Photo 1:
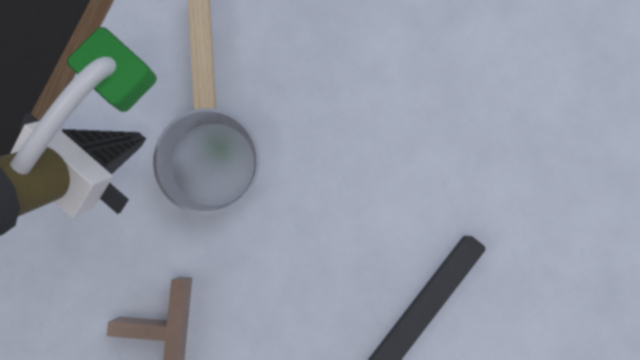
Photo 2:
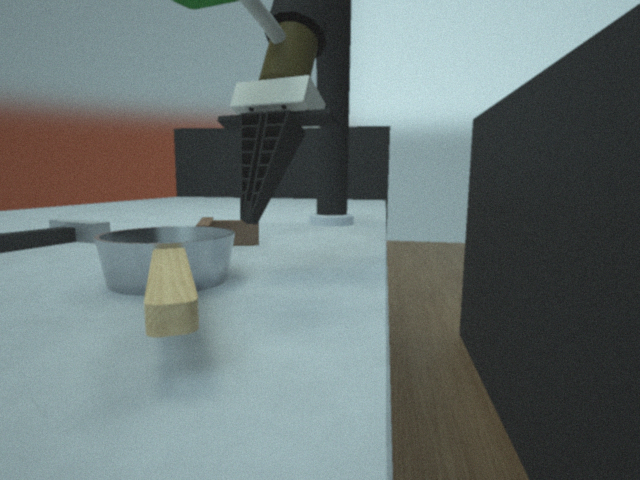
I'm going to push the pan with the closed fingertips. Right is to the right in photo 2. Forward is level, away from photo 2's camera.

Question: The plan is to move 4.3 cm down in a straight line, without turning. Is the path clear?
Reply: Yes
